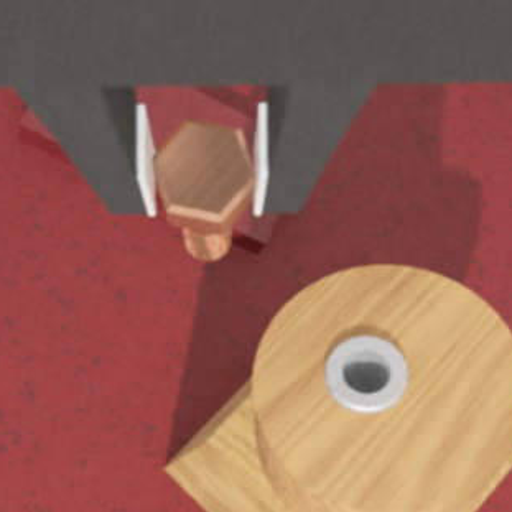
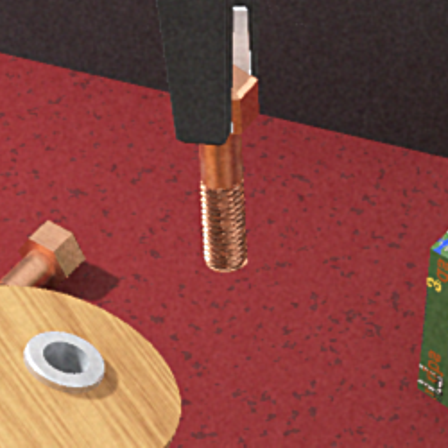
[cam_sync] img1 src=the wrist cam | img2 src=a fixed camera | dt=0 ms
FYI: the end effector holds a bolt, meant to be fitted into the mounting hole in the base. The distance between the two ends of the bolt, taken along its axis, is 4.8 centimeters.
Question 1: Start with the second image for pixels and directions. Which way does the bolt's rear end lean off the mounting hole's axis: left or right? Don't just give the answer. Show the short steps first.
Tip at [226, 261]
30 mm back along its center line: [220, 149]
If it were straight, that would be at [268, 157]
The difference has a component of 47.0 px left
At about 4.46 px/mm, that's 47.0 / 4.46 = 10.5 mm
Its rear end leans asin(10.5 / 30) = 20° that way, so its tip points right
Final answer: left

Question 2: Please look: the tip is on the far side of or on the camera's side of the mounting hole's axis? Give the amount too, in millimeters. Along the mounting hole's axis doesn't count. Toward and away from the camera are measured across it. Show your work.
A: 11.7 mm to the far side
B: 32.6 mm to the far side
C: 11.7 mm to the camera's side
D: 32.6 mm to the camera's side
The second image: tip at [226, 261], mounting hole at [66, 357]
The first image: tip at [207, 239], mounting hole at [366, 371]
Let g be the gap along the axis, d the offset away from the second image's camera, and s the offset to the right in the second image
s ≈ 26.0 mm
In the second image it looks 32.8 mm out along the axis: 0.8 g + 0.6 d - 0.02 s = 32.8
In the first image it looks -38.8 mm across the axis (right is positive): -0.96 d - 0.29 s = -38.8
Solving: g = 17.2 mm, d = 32.6 mm
Final answer: B

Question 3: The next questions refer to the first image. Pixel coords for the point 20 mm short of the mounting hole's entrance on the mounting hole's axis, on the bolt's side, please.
[375, 328]

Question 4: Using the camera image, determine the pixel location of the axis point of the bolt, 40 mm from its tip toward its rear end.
[204, 183]

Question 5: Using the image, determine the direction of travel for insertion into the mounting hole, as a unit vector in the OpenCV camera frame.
[0.07, 0.35, 0.93]

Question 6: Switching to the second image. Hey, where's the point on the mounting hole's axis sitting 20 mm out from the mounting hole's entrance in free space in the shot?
[92, 287]

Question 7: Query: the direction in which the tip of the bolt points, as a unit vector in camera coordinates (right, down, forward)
[0.04, 0.90, 0.43]

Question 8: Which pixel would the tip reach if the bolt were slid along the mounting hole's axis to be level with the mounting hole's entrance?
[203, 318]

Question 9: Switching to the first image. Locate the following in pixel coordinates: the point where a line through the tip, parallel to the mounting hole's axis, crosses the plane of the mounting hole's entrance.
[213, 280]
